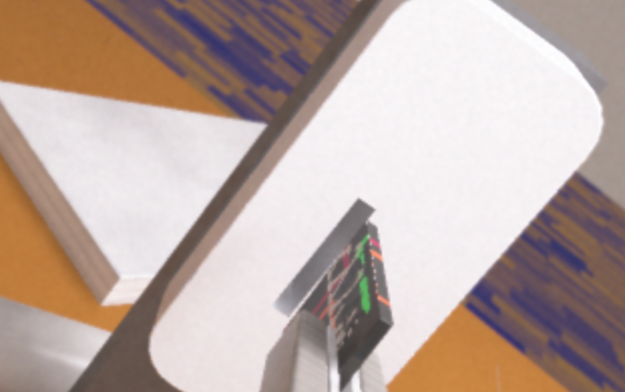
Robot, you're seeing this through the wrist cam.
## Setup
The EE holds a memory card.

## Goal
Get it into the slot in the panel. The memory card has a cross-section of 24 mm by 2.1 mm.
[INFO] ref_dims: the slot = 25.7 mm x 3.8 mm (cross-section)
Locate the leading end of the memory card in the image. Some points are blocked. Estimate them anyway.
[329, 278]
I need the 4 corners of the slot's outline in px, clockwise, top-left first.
[358, 197], [376, 209], [288, 317], [270, 306]
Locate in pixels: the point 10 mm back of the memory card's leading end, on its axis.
[330, 308]
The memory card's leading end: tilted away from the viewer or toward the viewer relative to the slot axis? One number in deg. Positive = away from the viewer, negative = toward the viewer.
+3
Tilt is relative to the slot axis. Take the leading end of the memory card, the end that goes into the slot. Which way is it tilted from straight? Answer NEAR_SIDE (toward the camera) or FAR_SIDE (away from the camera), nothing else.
FAR_SIDE
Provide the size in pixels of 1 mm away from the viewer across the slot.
5.2
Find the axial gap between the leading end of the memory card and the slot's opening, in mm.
7.2
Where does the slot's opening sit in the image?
[322, 258]
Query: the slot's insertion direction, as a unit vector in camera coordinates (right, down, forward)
[0.01, -0.33, 0.94]
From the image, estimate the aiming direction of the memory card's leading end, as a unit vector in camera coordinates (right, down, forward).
[-0.02, -0.28, 0.96]
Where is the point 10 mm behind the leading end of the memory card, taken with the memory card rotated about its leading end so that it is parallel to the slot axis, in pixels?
[328, 311]
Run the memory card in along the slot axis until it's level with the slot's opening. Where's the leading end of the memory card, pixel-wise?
[329, 257]
